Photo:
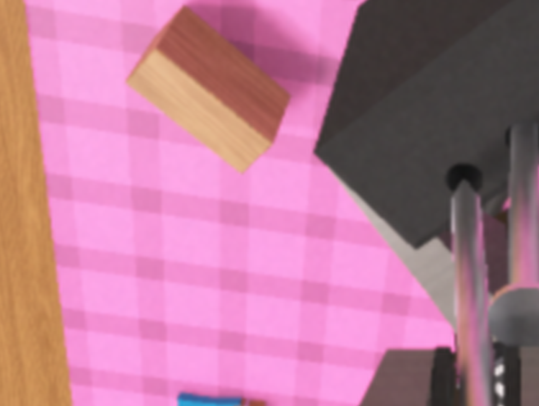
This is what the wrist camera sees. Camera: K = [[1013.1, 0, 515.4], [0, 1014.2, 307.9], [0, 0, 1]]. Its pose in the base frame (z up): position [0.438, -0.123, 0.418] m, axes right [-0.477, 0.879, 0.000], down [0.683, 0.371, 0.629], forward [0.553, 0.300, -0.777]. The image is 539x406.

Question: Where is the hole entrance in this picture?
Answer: (464, 179)
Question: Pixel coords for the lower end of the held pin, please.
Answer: (464, 181)
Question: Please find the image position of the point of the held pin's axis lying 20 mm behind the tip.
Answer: (469, 255)
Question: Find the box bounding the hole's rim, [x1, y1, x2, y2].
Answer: [445, 162, 483, 195]
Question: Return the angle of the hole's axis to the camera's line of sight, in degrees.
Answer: 32
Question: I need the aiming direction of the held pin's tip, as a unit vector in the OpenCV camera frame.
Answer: [-0.07, -0.59, 0.81]
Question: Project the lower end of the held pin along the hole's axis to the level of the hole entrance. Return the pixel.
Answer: (464, 177)
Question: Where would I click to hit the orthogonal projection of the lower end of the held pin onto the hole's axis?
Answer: (464, 183)
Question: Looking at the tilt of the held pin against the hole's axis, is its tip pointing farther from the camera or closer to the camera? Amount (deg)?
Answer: 3° farther
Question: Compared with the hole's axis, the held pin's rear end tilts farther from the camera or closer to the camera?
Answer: Closer
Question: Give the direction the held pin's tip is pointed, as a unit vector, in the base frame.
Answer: [0.08, -0.04, -1.00]
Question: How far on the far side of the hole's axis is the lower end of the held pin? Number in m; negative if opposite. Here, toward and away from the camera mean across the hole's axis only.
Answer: -0.0003
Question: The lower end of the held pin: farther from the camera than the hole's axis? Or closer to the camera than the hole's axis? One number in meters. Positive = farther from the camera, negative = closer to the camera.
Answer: -0.0003
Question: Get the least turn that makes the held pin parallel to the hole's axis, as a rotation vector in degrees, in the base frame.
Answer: [2, 5, 0]
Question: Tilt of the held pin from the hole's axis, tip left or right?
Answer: Left
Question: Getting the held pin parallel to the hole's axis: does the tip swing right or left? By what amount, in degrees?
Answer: 4° right
